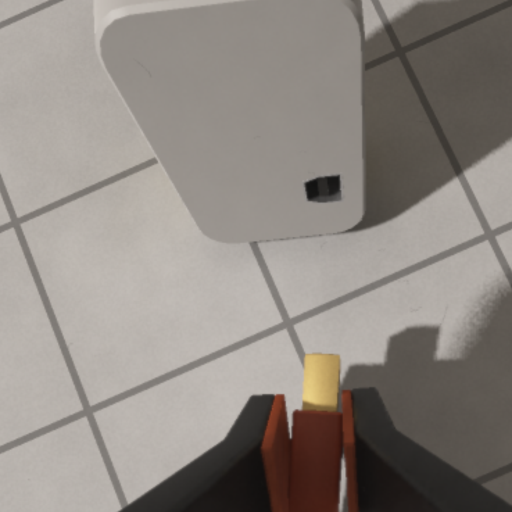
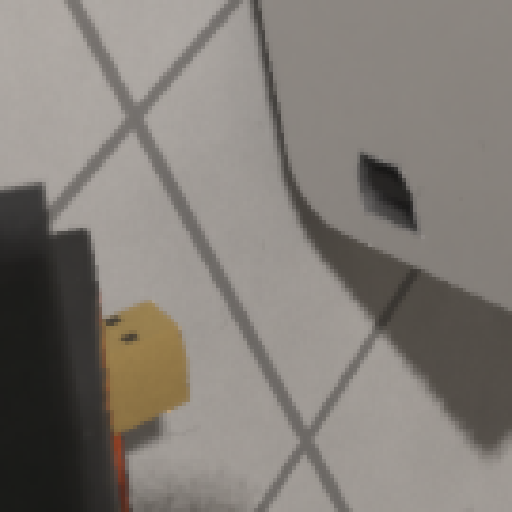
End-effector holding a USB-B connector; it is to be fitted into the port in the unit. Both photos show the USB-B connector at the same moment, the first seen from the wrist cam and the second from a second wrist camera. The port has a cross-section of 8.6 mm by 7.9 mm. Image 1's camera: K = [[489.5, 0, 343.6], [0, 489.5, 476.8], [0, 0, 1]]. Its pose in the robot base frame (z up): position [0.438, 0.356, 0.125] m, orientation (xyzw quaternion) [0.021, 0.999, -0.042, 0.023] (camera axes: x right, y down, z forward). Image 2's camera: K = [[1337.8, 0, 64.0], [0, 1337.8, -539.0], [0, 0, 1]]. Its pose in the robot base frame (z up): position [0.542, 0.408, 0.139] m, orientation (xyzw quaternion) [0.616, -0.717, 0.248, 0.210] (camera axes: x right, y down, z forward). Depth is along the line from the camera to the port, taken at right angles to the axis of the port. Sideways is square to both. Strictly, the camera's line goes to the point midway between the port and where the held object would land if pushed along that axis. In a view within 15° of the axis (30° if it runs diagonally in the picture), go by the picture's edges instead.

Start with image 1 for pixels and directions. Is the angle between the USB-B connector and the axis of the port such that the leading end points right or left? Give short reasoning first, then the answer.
Leading end at (323, 356)
30 mm back along its center line: (315, 496)
If it were straight, that would be at (334, 496)
The difference has a component of 19.9 px left
At about 4.69 px/mm, that's 19.9 / 4.69 = 4.2 mm
Its back end leans asin(4.2 / 30) = 8° that way, so its leading end points right
Answer: right
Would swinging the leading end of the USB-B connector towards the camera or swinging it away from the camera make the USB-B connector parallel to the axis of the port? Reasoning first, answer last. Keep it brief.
If it were straight, the USB-B connector would be seen about 71° from end-on
It's seen about 80° from end-on
Its back end leans 80 - 71 = 9° away from the camera, so its leading end points towards the camera
Answer: away
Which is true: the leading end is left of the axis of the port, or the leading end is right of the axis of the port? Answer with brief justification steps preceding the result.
Leading end at (323, 356), port at (323, 190)
Gap along the axis ≈ 38.6 mm
Pushed straight in, it lands at (310, 187)
Its miss has a component of 13.0 px left
Scale that way ≈ 4.5 px/mm
Offset = 13.0 / 4.5 = 2.9 mm
Answer: left
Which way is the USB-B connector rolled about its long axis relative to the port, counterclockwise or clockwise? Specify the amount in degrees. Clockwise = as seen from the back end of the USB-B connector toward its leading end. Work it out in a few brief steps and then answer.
Across its leading end, its midline runs from (306, 355) to (340, 357)
Matched to the port, that would run from (306, 356) to (340, 357)
So it's rolled about 1° clockwise
Answer: clockwise, 1 deg
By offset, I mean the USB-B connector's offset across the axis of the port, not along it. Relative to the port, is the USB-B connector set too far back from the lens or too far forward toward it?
Too far forward toward the lens, 1.3 mm.
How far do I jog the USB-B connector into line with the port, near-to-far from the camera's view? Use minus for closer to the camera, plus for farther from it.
+1.3 mm
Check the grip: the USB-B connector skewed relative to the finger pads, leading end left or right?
right
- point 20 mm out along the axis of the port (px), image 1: (330, 275)
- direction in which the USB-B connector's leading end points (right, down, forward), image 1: [0.06, -1.00, -0.06]
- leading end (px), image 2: (167, 346)
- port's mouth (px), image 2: (385, 190)
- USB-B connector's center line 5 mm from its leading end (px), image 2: (128, 362)
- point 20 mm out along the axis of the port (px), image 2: (278, 274)
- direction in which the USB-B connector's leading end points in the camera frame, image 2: [0.87, -0.02, 0.50]
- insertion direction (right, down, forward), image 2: [0.77, -0.16, 0.61]
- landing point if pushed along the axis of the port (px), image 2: (390, 172)
